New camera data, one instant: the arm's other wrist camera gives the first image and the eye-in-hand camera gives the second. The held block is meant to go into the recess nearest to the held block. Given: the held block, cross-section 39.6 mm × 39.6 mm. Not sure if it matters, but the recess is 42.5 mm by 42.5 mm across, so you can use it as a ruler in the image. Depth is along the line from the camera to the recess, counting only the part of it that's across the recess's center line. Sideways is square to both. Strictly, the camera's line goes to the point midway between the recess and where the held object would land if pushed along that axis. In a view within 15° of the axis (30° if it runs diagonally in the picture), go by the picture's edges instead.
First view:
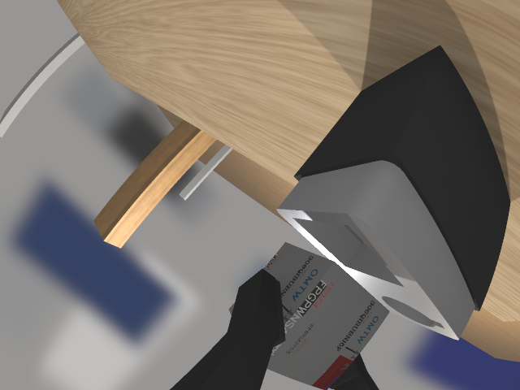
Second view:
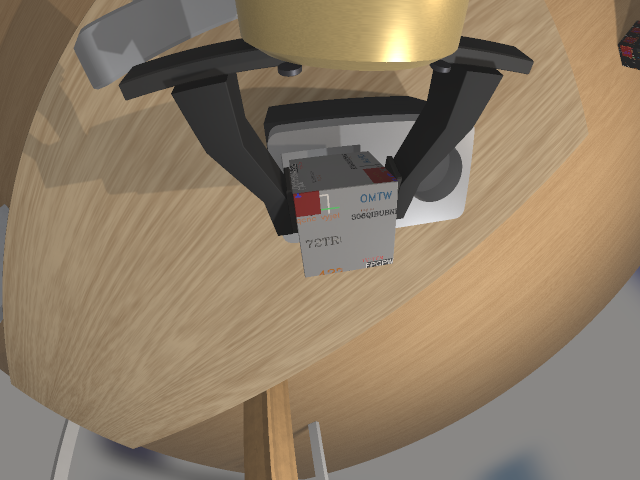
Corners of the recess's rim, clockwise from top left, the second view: (280, 153), (360, 144), (361, 213), (291, 223)
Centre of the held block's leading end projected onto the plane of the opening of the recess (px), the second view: (328, 183)
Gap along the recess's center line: 11.2 mm
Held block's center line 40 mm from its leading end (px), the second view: (348, 231)
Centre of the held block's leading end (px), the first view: (335, 276)
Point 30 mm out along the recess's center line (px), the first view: (303, 308)
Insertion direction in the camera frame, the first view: [0.63, -0.73, 0.25]
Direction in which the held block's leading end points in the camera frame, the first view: [0.63, -0.73, 0.25]

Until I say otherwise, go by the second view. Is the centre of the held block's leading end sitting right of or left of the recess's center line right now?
Right
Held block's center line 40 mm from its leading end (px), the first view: (275, 349)
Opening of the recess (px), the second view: (324, 185)
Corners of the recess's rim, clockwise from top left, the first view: (292, 217), (347, 225), (404, 287), (344, 266)
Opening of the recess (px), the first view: (346, 251)

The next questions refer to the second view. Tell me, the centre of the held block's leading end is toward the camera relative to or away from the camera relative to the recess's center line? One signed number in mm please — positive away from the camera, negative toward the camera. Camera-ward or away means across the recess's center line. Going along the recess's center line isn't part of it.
-0.2
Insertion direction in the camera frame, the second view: [-0.15, -0.51, 0.85]
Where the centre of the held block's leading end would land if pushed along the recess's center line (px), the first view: (350, 254)
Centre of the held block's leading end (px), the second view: (331, 191)
